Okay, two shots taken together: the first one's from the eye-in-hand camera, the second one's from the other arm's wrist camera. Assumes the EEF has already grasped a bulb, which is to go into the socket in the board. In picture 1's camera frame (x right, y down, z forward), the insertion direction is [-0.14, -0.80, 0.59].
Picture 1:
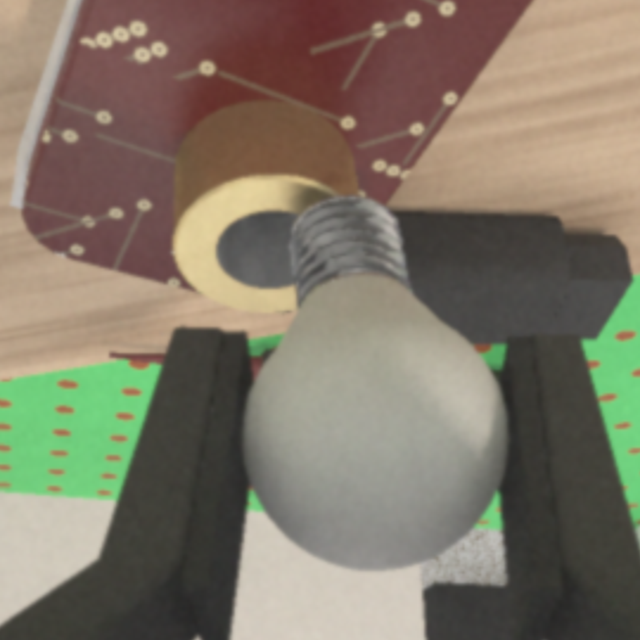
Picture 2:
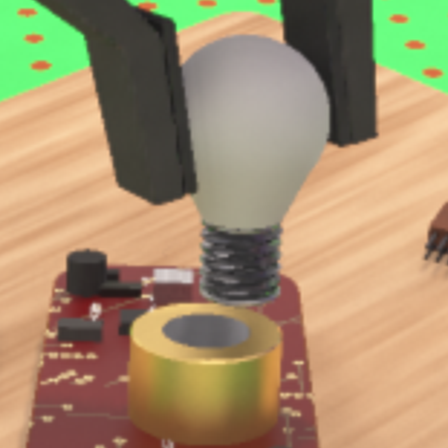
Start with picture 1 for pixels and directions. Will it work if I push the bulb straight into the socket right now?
Not yet. Shift the bulb 9.4 mm left and 4.9 mm away from the camera. Then slide it straight in.
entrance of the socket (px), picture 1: [272, 251]
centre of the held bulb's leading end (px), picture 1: [343, 234]
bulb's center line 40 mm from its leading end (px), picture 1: [388, 515]
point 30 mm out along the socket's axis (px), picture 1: [287, 444]
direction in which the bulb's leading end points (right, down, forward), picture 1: [-0.14, -0.78, 0.60]
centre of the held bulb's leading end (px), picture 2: [239, 293]
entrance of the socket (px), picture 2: [206, 330]
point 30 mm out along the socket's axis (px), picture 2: [212, 158]
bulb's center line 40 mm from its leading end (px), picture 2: [247, 63]
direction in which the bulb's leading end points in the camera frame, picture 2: [-0.01, 0.93, 0.36]
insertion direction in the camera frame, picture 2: [-0.01, 0.93, 0.37]
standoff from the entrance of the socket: 3.1 mm
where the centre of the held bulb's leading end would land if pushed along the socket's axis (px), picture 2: [238, 310]
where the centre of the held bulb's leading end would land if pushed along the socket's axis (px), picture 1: [341, 216]
